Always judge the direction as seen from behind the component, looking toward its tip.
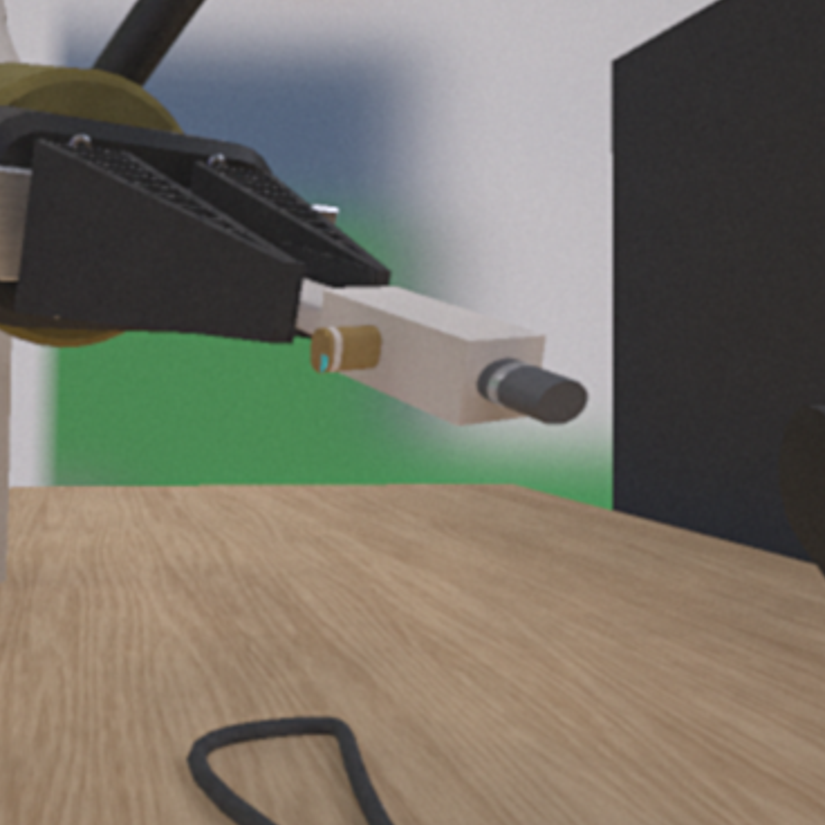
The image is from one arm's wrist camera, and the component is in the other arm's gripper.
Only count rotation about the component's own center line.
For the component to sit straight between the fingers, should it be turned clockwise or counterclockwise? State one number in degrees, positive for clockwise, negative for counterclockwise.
-5
